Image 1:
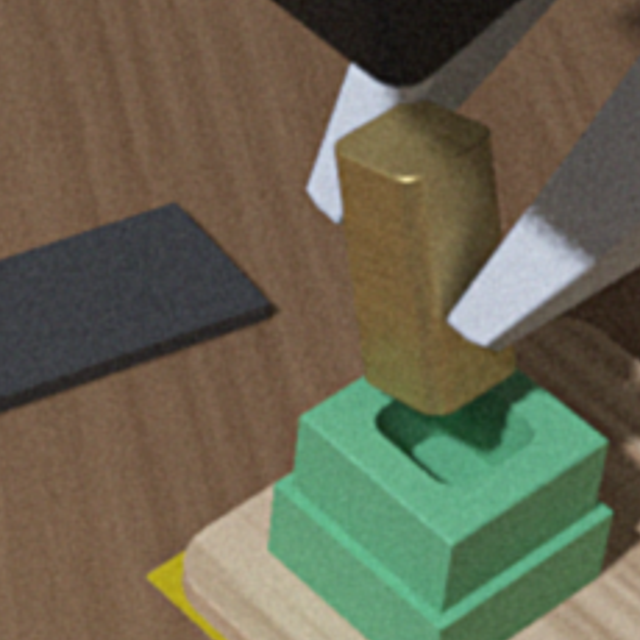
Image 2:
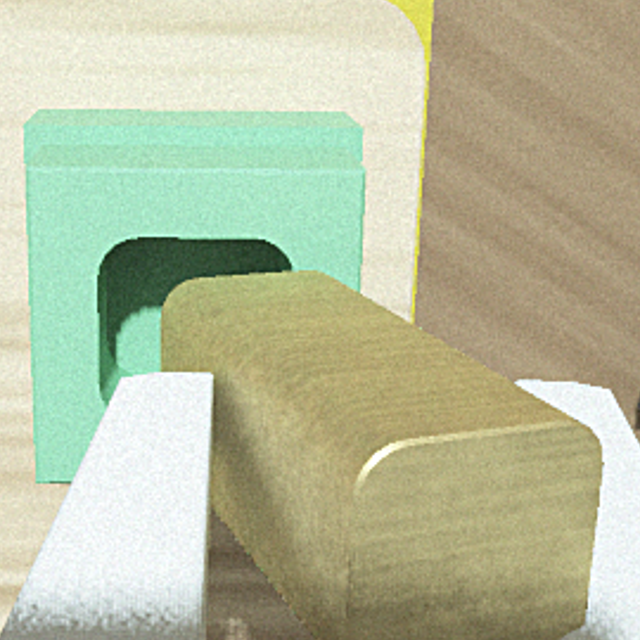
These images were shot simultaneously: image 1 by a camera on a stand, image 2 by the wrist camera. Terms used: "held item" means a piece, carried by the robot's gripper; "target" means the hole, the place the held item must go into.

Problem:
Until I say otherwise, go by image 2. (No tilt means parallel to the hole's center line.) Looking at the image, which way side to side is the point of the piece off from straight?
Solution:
Left

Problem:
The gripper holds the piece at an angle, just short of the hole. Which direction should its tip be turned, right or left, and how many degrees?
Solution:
Right, 16.8 degrees

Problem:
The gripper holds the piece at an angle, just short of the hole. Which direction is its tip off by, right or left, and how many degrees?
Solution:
Left, 16.8 degrees

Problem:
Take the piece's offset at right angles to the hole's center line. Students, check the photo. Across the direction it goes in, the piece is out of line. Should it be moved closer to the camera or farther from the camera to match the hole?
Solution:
Closer

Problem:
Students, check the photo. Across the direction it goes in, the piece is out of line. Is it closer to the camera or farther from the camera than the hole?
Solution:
Farther

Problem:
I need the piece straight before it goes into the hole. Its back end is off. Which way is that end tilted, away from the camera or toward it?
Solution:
Away from the camera.

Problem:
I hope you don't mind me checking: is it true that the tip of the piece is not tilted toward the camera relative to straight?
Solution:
No

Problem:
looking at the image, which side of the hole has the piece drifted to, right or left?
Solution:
right
